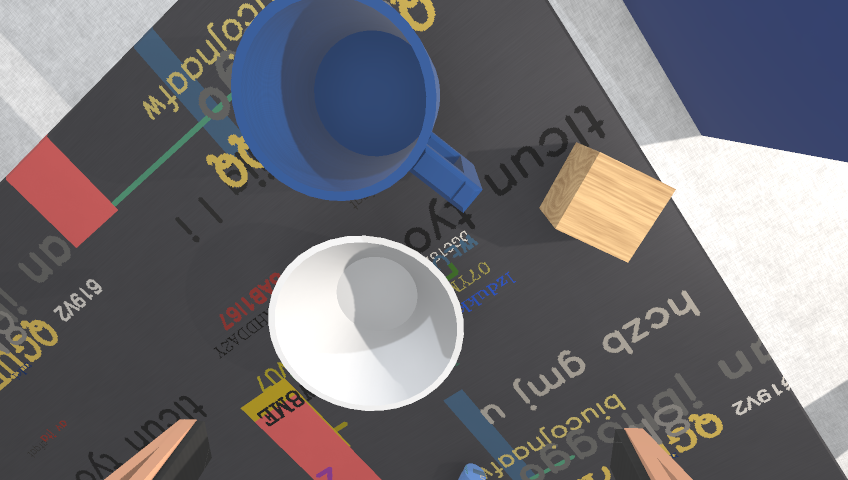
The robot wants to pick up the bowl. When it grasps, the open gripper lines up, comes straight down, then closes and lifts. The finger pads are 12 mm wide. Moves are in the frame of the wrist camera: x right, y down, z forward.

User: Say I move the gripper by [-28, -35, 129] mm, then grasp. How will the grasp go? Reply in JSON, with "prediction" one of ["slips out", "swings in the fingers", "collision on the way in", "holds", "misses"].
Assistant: {"prediction": "holds"}

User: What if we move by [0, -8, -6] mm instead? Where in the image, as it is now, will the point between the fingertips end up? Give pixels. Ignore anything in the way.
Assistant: [405, 419]

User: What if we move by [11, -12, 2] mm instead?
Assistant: [451, 391]
